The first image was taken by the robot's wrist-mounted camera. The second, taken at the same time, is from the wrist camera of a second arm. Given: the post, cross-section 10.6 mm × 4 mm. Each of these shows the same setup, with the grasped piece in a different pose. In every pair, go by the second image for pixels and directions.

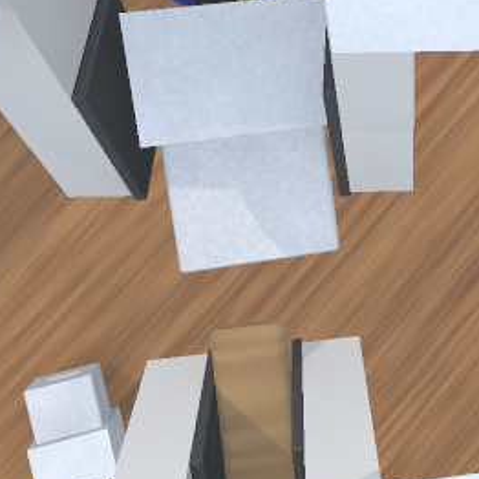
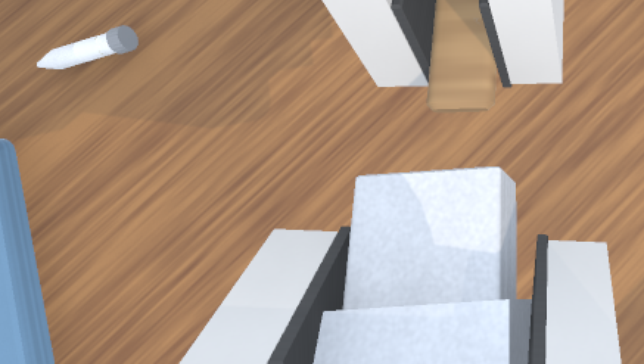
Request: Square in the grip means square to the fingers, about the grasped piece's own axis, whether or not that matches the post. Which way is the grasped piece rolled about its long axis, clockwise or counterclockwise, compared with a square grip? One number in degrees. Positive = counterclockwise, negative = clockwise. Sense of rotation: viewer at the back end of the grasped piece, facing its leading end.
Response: 9
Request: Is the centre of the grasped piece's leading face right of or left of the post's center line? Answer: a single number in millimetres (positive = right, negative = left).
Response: -2.2
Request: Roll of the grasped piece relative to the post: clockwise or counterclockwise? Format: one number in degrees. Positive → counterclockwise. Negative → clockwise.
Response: 1
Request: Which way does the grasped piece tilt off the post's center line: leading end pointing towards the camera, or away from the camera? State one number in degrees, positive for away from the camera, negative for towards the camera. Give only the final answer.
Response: 1
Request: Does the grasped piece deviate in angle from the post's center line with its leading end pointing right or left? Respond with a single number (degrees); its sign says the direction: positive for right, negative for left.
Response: -2
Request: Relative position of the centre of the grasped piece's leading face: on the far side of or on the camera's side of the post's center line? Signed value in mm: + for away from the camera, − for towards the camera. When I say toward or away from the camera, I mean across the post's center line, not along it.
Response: 3.1
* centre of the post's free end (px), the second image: [460, 110]

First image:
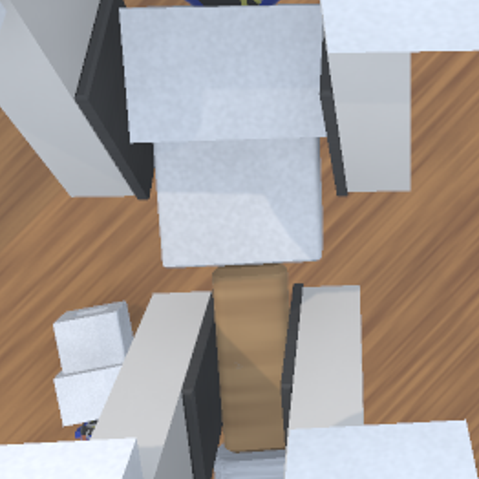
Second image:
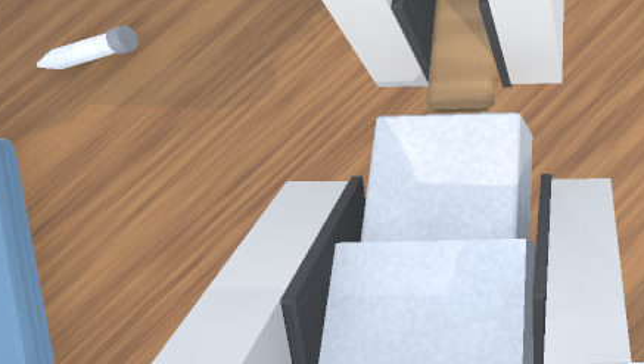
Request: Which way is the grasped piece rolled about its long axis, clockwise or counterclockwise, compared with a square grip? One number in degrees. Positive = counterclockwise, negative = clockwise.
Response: 5
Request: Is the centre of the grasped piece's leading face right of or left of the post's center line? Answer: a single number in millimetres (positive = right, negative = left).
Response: 0.0
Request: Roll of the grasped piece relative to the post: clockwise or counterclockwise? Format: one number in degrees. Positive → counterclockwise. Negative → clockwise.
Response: 0
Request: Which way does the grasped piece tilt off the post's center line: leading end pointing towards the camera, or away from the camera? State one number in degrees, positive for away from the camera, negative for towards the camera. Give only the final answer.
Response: 0
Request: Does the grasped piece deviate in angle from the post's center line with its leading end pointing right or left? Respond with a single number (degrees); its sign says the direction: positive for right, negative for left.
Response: 0
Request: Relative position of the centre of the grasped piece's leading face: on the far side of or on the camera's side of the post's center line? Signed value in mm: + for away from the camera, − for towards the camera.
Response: -0.1
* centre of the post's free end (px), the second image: [460, 110]

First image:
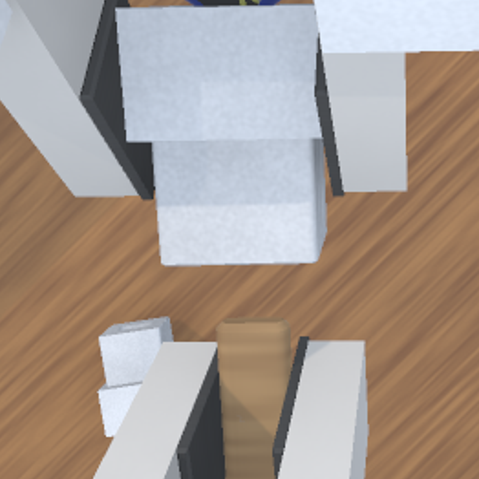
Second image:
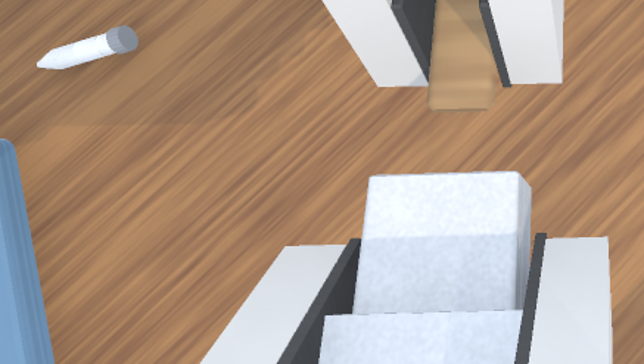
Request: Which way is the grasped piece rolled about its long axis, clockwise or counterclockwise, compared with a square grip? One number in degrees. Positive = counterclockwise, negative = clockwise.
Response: 0
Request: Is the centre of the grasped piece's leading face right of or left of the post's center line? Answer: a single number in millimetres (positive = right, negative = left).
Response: 0.0
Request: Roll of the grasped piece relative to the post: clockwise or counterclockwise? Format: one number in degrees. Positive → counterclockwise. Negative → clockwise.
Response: 0
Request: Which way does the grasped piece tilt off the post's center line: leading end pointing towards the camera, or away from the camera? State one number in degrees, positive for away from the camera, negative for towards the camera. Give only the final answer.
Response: 0
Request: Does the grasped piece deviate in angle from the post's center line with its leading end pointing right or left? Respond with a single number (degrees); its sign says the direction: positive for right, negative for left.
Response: 0
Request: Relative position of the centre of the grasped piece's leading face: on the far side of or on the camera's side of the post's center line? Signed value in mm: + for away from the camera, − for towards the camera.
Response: 0.0
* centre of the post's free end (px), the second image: [460, 110]

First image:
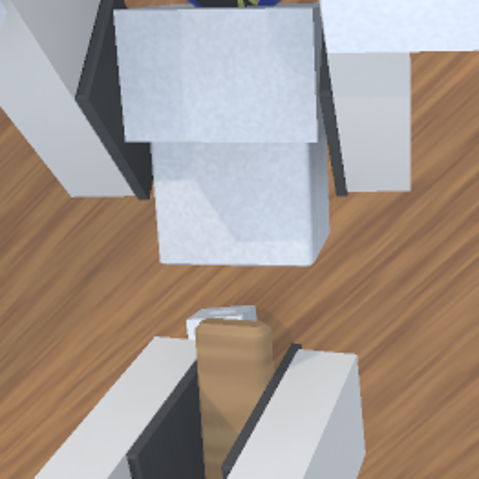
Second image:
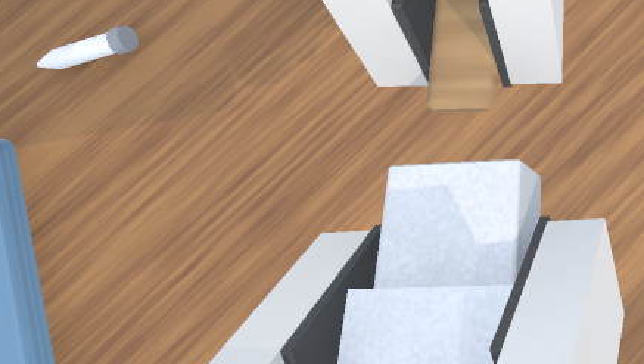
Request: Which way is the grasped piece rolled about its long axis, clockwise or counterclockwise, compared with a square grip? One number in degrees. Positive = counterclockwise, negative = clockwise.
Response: -5
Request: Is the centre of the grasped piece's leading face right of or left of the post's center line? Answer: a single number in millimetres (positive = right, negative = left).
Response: 1.9
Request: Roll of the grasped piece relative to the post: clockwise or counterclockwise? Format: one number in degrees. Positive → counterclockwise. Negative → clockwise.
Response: 7
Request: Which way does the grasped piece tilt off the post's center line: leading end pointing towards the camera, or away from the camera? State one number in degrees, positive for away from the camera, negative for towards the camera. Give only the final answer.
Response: 1
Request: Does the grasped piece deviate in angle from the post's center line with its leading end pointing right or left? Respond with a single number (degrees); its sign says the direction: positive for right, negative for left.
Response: 1
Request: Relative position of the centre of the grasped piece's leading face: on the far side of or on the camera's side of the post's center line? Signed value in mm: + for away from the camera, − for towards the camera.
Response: 7.1
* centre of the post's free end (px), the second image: [460, 110]

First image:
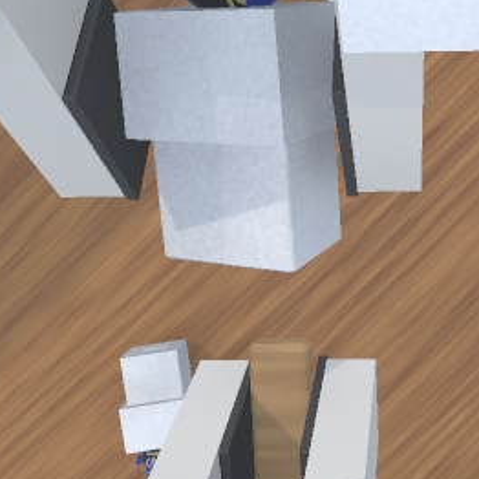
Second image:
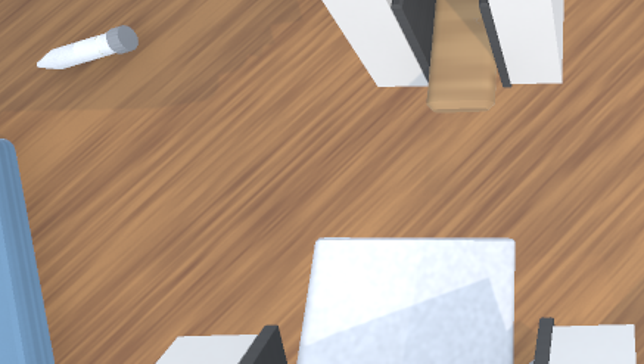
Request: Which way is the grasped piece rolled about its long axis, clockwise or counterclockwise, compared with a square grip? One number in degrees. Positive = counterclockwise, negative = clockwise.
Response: -23
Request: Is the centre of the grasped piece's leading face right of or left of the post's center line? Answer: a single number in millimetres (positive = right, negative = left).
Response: -4.5
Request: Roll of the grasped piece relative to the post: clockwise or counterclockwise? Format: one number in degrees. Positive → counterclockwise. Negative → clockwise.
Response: -23
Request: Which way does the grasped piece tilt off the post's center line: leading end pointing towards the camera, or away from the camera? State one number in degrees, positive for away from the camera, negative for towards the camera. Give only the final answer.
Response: 3
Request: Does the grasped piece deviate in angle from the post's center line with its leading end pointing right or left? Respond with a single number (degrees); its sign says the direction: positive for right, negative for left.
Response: -1
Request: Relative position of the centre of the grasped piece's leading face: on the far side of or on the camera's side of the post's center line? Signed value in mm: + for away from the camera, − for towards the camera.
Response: -16.1
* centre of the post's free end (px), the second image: [460, 110]
